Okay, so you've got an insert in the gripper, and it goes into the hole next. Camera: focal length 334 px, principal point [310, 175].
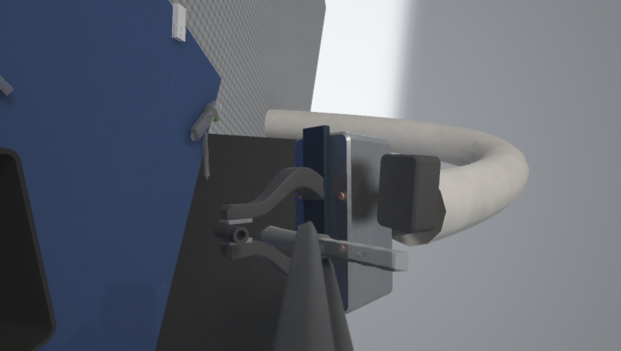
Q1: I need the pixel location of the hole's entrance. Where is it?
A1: [241, 235]
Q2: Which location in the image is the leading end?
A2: [264, 234]
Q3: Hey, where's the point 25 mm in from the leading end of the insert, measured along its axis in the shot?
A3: [301, 242]
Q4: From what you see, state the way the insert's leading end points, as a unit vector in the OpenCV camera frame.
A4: [-0.66, 0.02, 0.75]
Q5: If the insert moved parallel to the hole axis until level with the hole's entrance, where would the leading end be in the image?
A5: [238, 230]
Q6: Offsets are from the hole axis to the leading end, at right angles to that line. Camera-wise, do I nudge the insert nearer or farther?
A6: farther
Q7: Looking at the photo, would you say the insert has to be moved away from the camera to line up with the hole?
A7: Yes
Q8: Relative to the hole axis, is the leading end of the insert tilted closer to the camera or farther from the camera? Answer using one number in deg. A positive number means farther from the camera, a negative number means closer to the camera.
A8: -2
